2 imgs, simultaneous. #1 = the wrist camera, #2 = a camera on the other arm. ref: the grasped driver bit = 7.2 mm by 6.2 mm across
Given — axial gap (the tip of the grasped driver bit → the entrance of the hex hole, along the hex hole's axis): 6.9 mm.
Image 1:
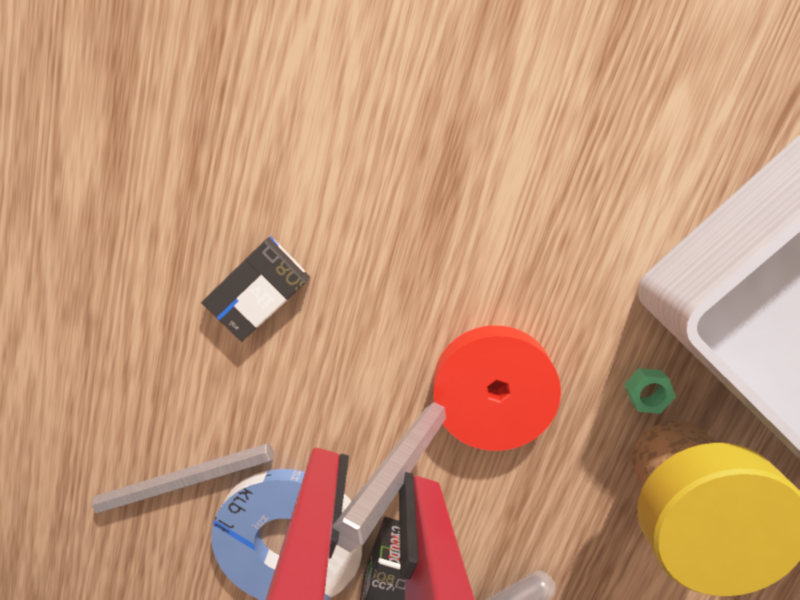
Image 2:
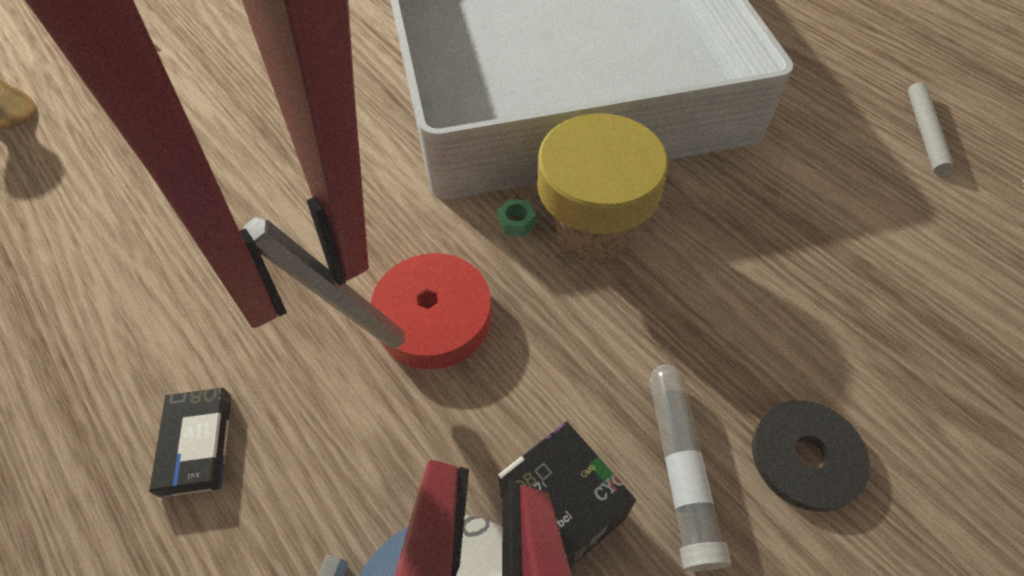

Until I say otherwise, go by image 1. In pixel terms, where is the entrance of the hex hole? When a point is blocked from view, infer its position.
(498, 391)
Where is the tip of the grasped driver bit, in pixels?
(435, 412)
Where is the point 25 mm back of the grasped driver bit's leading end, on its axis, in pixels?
(413, 443)
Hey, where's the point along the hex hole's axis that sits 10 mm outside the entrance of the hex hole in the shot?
(502, 405)
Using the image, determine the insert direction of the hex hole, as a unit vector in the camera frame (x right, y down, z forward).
[0.05, -0.29, 0.96]
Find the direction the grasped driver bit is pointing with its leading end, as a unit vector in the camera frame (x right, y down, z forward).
[0.31, -0.15, 0.94]
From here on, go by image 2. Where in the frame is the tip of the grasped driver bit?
(396, 339)
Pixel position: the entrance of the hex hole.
(427, 298)
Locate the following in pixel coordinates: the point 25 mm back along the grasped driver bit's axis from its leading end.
(358, 309)
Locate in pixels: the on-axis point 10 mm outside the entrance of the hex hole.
(423, 282)
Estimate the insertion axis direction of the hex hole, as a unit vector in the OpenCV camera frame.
[0.01, 0.54, 0.84]
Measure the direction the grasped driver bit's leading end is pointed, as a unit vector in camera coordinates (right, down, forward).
[0.27, 0.40, 0.87]
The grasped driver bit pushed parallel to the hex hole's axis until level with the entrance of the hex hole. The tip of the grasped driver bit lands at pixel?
(400, 349)
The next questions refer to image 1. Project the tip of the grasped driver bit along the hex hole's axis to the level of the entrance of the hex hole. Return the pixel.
(435, 402)
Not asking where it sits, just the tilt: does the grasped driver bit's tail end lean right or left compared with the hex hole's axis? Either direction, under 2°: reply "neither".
left
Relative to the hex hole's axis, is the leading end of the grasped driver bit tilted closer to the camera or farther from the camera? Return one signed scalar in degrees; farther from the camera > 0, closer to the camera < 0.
10.5
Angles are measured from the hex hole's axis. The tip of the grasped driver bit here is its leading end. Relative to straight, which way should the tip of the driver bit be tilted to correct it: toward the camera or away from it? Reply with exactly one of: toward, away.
toward
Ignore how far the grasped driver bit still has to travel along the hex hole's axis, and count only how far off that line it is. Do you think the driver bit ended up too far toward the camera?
No
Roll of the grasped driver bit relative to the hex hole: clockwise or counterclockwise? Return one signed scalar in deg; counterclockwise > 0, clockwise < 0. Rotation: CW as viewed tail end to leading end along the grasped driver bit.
-0.9
